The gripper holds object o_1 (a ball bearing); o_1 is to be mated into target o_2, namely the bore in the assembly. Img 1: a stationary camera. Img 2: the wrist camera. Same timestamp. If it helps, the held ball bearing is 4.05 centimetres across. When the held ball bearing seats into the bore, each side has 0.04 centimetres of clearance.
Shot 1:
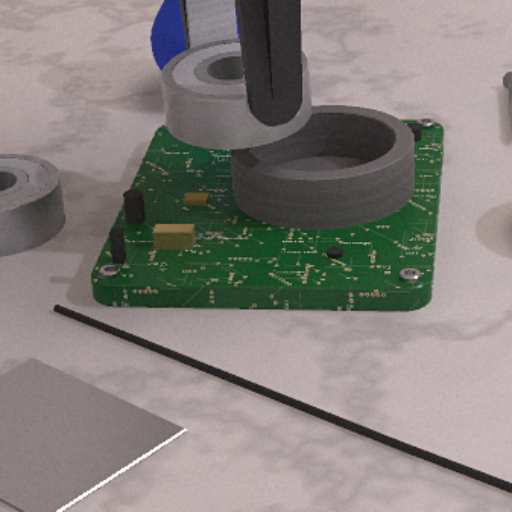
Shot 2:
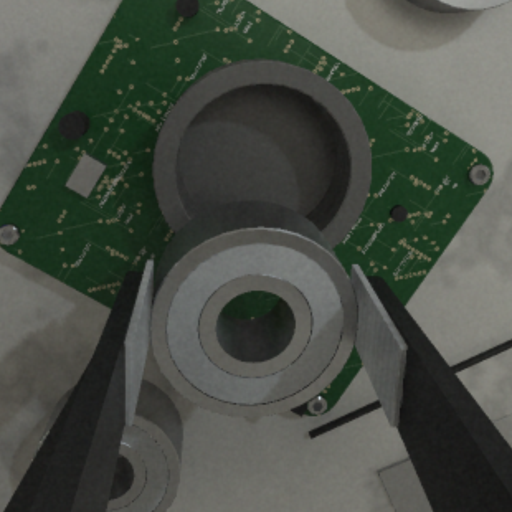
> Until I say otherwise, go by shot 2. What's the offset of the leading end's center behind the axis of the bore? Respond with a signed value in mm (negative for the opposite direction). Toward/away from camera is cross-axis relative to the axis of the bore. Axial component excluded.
21.5
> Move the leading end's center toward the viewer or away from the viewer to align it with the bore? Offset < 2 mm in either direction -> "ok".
Toward
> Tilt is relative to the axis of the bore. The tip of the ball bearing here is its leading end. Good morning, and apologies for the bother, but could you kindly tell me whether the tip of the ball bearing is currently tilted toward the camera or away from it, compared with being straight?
Toward
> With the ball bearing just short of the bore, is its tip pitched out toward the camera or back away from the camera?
Out toward the camera
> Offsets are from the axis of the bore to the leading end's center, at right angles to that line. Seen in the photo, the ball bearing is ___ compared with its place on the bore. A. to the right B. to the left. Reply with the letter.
B
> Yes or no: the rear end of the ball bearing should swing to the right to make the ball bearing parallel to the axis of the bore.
No
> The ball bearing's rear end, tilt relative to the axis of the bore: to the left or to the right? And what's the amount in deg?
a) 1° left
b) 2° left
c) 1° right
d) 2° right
d
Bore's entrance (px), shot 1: (321, 140)
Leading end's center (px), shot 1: (238, 115)
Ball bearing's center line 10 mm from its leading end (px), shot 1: (235, 82)
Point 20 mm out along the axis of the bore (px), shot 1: (319, 72)
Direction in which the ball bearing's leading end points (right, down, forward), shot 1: [0.11, 0.82, 0.56]
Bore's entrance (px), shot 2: (263, 172)
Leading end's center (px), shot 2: (247, 287)
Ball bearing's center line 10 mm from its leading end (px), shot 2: (253, 314)
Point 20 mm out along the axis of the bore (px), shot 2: (273, 198)
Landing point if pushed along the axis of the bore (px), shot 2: (244, 265)
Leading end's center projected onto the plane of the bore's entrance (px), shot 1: (240, 152)
